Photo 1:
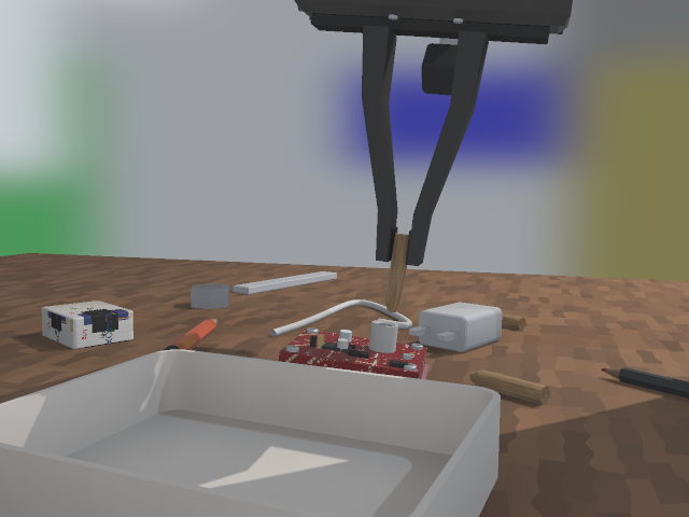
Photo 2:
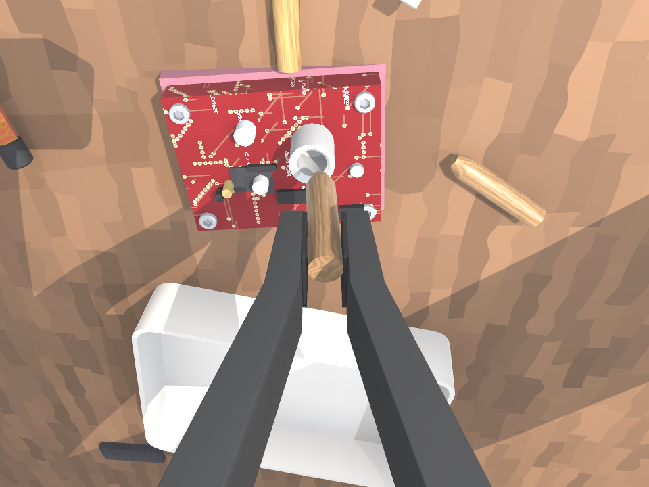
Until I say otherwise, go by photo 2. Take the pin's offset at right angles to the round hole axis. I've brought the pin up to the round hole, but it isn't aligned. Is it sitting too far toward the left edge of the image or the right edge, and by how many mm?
The right edge, 2.8 mm
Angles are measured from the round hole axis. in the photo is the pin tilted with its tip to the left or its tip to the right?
left
